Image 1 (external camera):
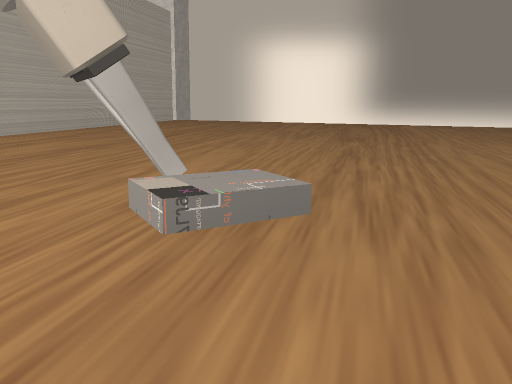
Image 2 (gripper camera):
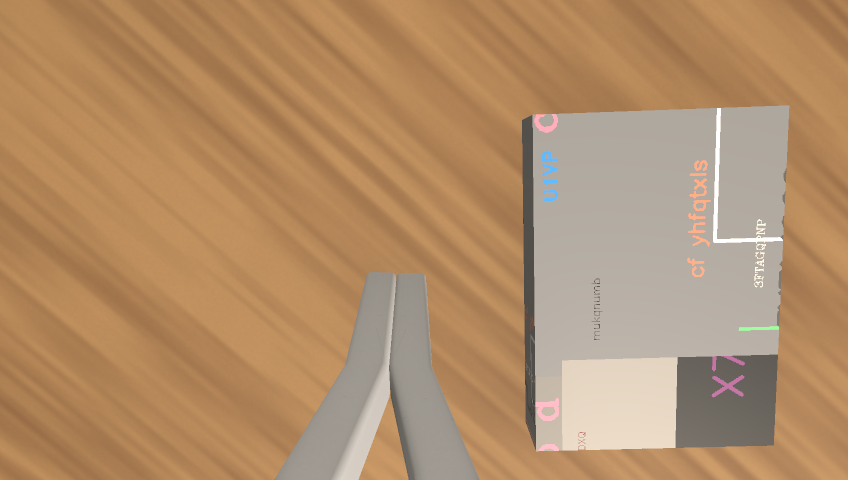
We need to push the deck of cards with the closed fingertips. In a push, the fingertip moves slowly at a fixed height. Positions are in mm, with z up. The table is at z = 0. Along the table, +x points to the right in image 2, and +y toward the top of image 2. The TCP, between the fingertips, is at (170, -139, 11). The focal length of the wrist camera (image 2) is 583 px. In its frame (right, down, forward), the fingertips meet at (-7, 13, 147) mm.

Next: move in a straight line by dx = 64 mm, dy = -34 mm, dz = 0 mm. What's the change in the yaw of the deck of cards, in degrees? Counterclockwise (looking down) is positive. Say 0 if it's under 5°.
37

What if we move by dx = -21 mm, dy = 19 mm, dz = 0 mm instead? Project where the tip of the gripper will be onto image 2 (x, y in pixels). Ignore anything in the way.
(312, 216)

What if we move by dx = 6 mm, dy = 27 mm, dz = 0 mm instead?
(422, 184)

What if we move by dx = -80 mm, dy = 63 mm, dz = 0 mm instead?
(62, 35)
